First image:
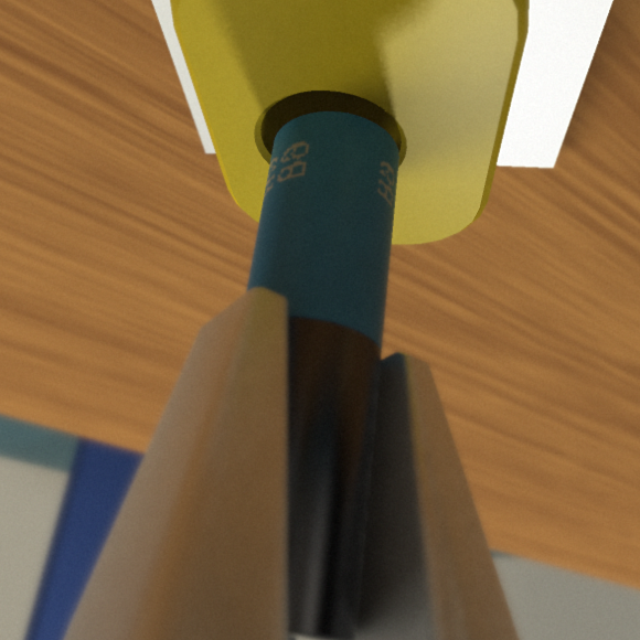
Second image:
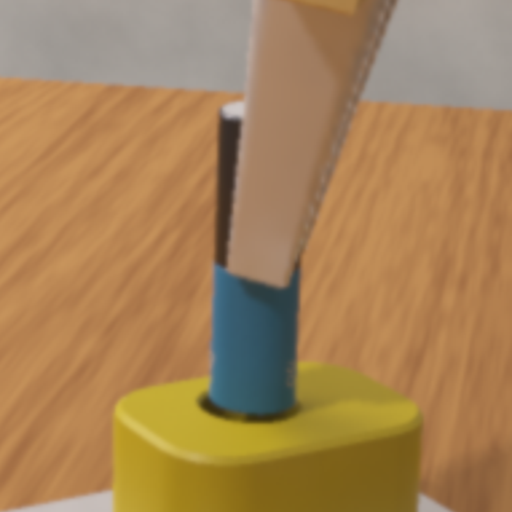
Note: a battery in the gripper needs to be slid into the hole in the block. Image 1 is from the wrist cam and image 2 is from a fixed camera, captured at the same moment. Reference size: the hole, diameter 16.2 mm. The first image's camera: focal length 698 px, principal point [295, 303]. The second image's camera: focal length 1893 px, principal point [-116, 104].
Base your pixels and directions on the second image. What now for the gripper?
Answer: It's lined up and straight, so slide it straight in.
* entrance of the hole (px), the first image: [329, 144]
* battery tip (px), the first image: [336, 151]
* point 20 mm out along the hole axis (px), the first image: [307, 300]
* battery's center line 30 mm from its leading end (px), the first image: [301, 403]
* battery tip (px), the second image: [252, 399]
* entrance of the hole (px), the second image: [248, 403]
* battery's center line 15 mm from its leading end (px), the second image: [255, 314]
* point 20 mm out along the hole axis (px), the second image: [252, 290]
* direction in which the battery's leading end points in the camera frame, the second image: [0.01, 0.97, 0.22]
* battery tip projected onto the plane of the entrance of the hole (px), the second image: [252, 405]
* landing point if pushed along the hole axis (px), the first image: [337, 144]

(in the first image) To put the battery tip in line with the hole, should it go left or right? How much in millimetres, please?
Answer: left, 0.8 mm
